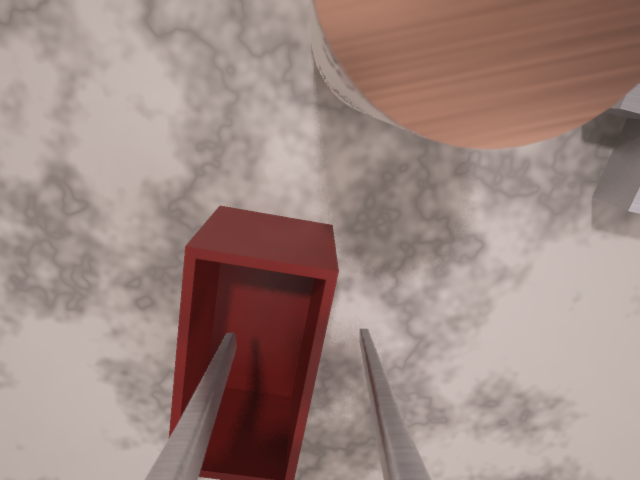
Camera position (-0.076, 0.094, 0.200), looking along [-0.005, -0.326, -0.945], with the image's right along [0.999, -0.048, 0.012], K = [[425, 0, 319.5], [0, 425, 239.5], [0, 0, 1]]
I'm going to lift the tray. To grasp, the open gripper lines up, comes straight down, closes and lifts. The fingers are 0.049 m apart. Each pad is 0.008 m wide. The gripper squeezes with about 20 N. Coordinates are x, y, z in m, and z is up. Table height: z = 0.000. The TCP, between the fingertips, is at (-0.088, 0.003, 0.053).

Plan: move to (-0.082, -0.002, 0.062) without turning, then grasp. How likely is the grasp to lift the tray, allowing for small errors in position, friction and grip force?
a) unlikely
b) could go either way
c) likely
a

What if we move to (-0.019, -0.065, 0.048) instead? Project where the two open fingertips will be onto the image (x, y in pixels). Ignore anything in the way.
(403, 453) and (510, 449)

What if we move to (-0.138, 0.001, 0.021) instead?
(143, 310) and (247, 307)
